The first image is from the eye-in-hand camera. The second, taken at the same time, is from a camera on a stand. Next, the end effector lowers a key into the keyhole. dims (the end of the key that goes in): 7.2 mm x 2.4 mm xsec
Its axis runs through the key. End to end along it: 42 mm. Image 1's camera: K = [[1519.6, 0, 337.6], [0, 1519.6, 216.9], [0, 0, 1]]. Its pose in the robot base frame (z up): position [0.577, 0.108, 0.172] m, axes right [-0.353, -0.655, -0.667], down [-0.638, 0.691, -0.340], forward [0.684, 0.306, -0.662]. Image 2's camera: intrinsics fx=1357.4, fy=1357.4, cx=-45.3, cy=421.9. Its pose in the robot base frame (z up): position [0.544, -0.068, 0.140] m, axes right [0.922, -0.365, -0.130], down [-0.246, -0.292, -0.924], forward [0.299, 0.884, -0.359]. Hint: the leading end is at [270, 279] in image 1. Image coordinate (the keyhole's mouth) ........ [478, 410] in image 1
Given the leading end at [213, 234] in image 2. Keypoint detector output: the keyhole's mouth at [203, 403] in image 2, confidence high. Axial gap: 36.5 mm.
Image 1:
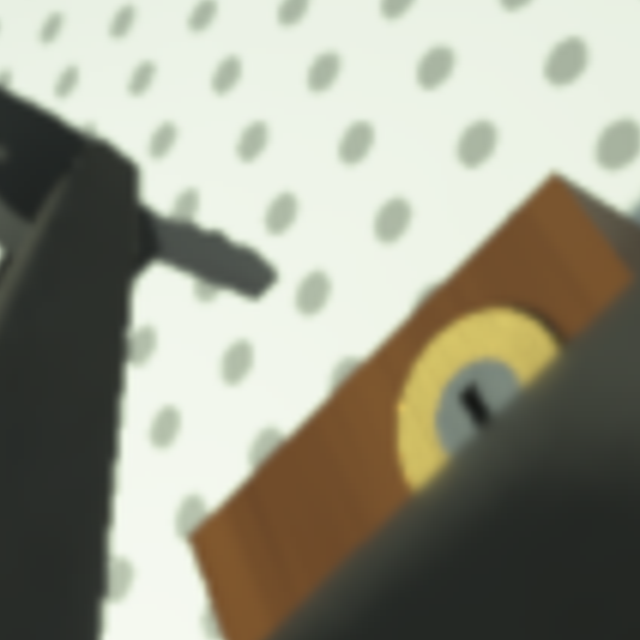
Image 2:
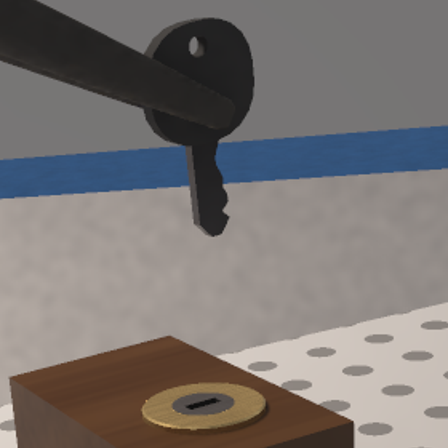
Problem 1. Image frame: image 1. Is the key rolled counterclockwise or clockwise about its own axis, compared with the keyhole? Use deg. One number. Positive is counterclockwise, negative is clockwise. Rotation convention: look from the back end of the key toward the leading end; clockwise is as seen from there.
+1
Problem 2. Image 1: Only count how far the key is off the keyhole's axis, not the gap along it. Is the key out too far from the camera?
Yes
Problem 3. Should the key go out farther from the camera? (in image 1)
No
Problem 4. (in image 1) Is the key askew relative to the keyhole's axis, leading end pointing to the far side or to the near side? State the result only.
far side
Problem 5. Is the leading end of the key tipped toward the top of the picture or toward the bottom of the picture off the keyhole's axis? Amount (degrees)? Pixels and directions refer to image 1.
1° up
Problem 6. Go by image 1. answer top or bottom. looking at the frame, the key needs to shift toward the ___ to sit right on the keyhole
bottom
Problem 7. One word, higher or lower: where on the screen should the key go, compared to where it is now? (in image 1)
lower
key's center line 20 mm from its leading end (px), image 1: [128, 219]
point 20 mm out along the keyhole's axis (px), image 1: [368, 364]
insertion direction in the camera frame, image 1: [0.67, 0.34, 0.66]
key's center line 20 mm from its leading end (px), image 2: [203, 136]
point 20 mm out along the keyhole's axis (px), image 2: [196, 313]
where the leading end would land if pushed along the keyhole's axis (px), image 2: [224, 403]
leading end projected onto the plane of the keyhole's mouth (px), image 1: [482, 374]
